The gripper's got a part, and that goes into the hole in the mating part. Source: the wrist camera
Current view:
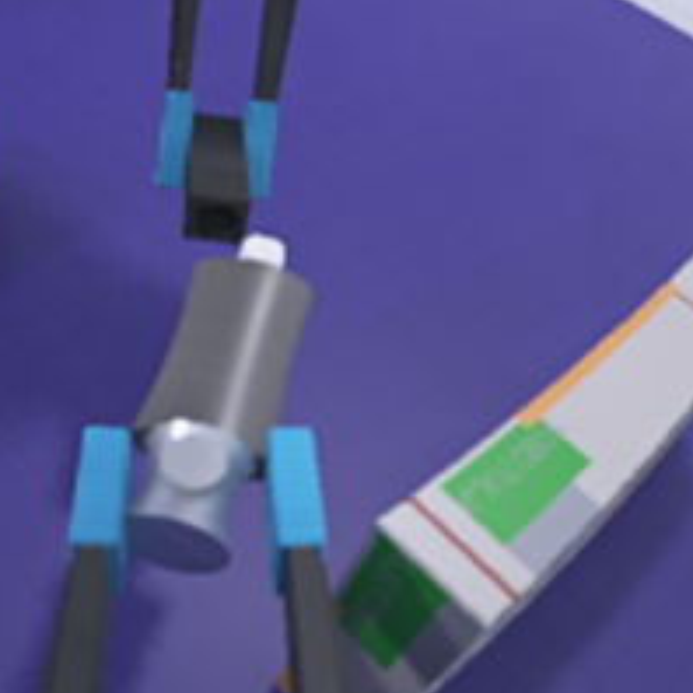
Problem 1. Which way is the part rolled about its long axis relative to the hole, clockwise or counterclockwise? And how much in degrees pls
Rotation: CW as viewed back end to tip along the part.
counterclockwise, 1°

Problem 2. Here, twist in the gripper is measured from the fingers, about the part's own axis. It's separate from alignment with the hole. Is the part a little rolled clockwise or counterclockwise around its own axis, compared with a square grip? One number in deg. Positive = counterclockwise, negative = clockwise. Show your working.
Across its tip, its midline runs from (243, 244) to (284, 254)
Square in the fingers, that would run from (243, 245) to (284, 252)
So it's rolled about 5° clockwise
Final answer: -5

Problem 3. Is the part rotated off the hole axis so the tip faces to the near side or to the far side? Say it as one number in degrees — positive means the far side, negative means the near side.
-7

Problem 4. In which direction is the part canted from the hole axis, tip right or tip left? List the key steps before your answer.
Tip at (263, 249)
50 mm back along its center line: (195, 471)
If it were straight, that would be at (285, 446)
The difference has a component of 92.1 px left
At about 7.18 px/mm, that's 92.1 / 7.18 = 12.8 mm
Its back end leans asin(12.8 / 50) = 15° that way, so its tip points right
Final answer: right

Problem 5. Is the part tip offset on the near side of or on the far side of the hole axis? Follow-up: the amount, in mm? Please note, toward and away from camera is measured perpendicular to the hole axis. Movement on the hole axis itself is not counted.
far side, 1.4 mm

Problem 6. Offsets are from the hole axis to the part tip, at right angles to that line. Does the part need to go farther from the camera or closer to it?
Closer to the camera, by 1.4 mm.

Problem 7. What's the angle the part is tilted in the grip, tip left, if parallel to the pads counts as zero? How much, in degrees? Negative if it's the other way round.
-14

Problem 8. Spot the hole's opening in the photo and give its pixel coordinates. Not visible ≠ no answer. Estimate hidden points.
(216, 220)

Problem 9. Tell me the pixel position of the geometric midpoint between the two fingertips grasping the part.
(198, 457)

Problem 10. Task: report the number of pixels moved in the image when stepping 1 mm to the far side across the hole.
4.5

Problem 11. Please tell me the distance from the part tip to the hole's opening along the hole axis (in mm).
9.3 mm

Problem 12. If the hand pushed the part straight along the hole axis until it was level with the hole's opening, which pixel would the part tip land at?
(260, 223)

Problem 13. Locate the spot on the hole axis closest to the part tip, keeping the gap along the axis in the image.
(217, 246)

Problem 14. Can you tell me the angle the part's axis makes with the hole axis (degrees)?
17°
